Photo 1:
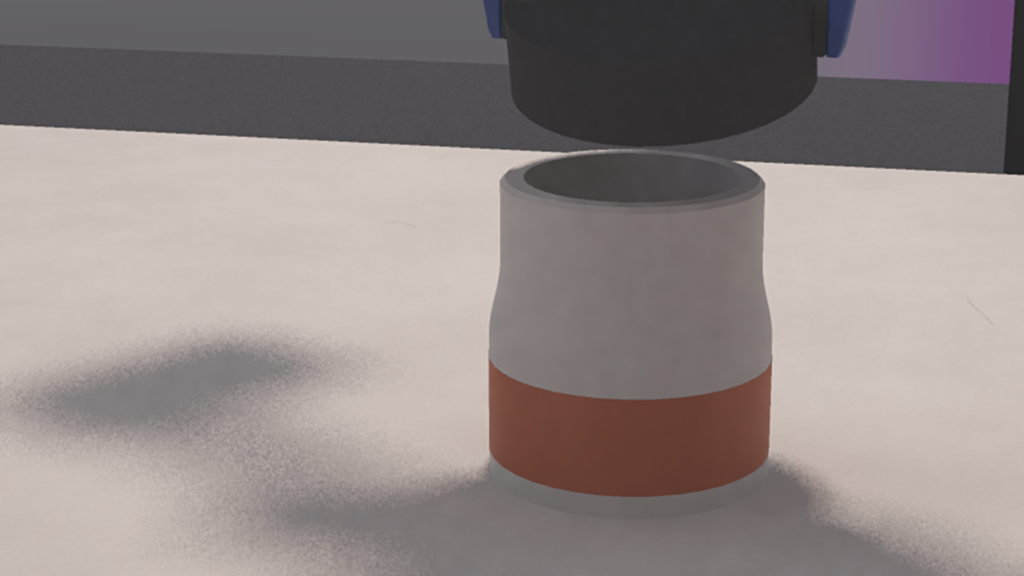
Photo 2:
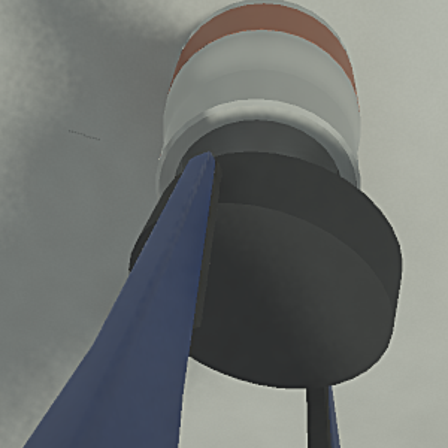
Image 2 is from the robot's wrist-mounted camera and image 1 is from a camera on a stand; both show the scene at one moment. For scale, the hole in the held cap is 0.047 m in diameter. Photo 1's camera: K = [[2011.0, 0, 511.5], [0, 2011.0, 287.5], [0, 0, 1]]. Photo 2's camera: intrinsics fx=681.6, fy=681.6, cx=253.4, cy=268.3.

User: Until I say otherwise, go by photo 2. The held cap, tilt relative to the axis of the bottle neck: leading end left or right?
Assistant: right
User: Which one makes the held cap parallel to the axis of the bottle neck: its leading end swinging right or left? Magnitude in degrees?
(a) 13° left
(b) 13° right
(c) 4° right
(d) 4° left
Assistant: a
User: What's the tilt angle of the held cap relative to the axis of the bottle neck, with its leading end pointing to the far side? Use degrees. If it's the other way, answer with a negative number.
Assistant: -6
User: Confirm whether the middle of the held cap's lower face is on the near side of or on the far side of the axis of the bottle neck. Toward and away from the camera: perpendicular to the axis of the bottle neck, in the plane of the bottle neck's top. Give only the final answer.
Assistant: far side
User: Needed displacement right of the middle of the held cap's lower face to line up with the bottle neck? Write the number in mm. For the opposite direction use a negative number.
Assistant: -4
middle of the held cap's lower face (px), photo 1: (663, 80)
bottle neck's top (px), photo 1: (632, 176)
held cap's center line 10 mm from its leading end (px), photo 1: (660, 25)
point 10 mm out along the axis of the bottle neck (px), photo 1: (632, 119)
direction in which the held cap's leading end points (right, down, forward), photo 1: [0.09, 0.87, 0.49]
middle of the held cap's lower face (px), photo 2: (274, 254)
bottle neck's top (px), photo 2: (257, 195)
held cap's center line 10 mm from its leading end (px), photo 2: (262, 289)
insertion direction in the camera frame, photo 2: [0.04, -0.65, 0.76]
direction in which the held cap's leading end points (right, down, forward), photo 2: [0.26, -0.70, 0.66]
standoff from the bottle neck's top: 17 mm
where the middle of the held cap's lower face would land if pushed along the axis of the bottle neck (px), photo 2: (275, 208)
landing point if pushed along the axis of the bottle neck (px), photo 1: (661, 175)
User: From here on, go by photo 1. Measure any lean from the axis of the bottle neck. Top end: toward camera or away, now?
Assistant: toward
